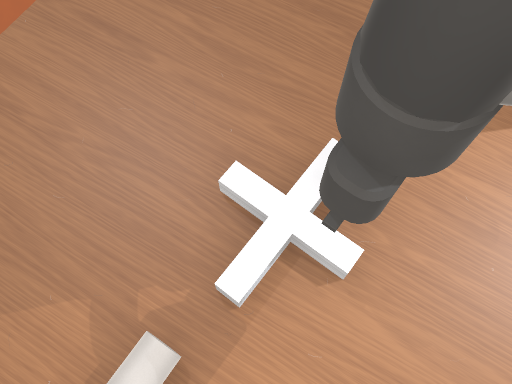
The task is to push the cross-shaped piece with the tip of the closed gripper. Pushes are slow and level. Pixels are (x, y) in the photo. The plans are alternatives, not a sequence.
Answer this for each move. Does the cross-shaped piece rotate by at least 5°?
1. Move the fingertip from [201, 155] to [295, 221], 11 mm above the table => No.
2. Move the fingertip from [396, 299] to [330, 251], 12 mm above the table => No.
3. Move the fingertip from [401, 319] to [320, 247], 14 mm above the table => No.
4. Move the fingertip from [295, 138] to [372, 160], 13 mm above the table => Yes.
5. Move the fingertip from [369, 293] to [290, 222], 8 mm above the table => No.
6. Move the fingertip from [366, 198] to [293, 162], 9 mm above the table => Yes.
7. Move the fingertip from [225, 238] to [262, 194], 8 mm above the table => Yes.
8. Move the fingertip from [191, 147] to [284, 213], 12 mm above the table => No.
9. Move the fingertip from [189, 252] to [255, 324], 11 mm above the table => Yes.
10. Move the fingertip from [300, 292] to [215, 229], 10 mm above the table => Yes.
